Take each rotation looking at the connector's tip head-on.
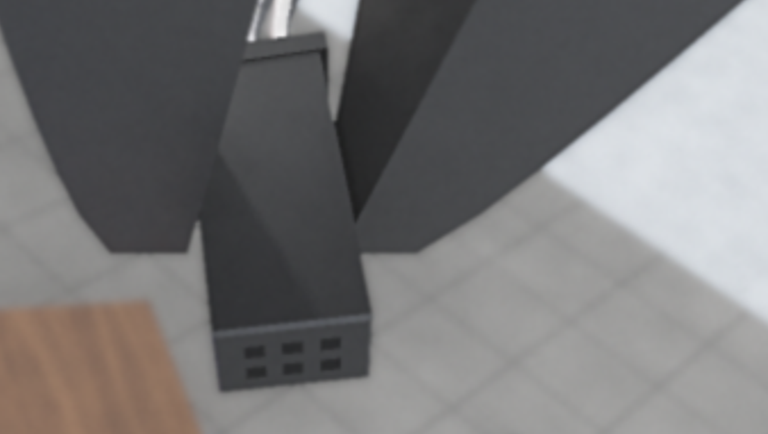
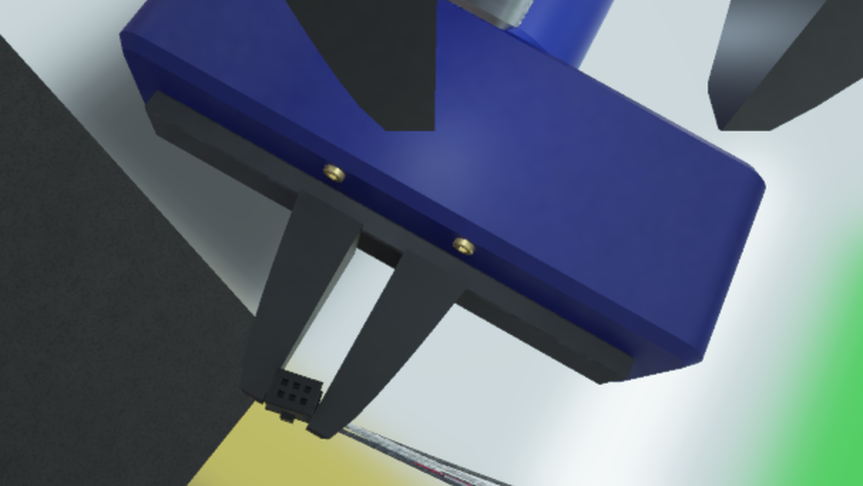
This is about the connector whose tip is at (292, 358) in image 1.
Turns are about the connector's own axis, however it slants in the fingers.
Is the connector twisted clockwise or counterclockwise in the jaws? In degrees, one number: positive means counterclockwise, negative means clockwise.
+11
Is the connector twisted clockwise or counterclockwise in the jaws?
counterclockwise
